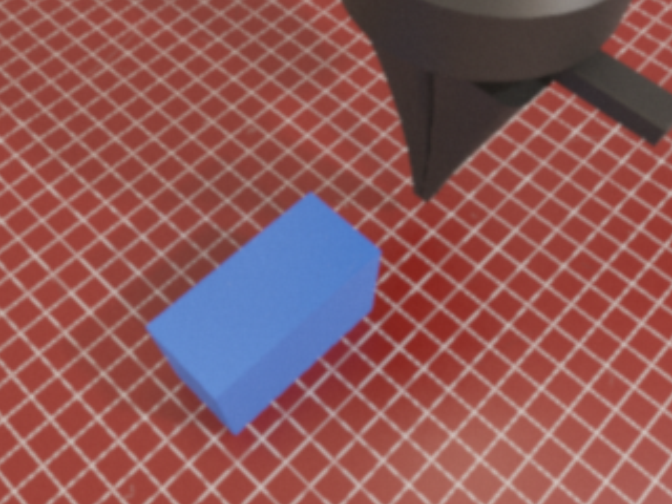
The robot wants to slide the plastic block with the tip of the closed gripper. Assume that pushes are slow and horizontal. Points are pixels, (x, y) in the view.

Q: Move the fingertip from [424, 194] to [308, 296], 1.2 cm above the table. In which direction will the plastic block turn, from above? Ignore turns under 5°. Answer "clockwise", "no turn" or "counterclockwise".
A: no turn
